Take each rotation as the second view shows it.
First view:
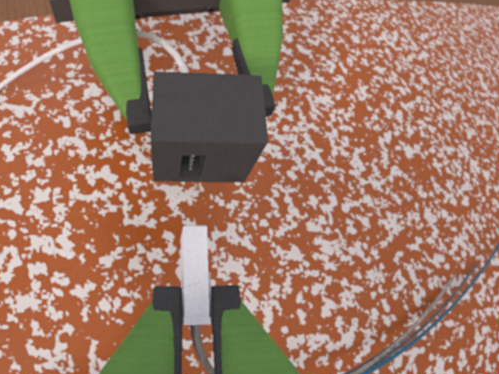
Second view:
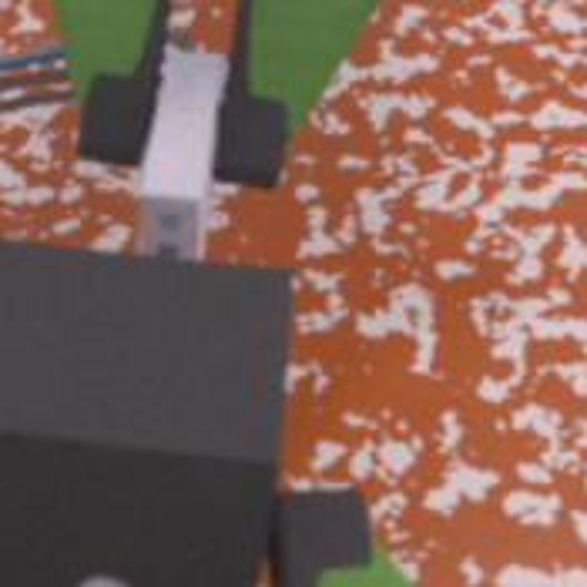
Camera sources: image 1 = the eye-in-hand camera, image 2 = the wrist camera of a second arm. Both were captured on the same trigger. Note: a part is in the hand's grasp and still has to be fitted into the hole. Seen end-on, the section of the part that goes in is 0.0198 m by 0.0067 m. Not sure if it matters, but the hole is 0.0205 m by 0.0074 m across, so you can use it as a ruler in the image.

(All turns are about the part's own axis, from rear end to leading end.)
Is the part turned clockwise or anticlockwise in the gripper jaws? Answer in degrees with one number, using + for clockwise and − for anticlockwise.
-4
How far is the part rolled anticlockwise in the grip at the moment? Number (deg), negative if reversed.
4
